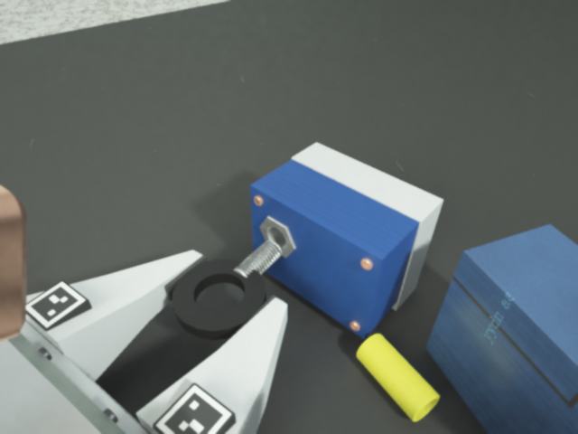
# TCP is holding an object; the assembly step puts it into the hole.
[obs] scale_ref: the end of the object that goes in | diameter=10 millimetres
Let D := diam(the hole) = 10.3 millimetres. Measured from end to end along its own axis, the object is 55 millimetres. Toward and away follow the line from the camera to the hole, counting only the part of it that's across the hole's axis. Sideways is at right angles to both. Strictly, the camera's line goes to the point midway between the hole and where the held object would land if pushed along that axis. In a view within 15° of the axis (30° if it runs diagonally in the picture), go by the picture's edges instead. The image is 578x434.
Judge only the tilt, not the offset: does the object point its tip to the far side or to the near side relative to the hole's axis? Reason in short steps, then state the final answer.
If it were straight, the object would be seen about 59° from end-on
It's seen about 56° from end-on
Its rear end leans 59 - 56 = 3° to the near side, so its tip points to the far side
So: far side
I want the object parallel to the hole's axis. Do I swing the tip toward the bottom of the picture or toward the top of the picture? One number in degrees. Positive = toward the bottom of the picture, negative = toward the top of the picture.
4
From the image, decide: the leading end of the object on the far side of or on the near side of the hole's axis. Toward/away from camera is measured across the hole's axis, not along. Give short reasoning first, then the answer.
Tip at (273, 248), hole at (276, 237)
Gap along the axis ≈ 0.9 mm
Pushed straight in, it lands at (274, 247)
Its miss has a component of 6.9 px to the far side
Scale that way ≈ 1.16 px/mm
Offset = 6.9 / 1.16 = 5.9 mm
So: far side
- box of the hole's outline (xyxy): [268, 228, 284, 247]
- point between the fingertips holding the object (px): (239, 281)
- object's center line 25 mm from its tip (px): (237, 281)
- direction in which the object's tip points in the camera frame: [0.59, -0.51, 0.62]
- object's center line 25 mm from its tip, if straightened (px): (234, 278)
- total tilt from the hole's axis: 5°
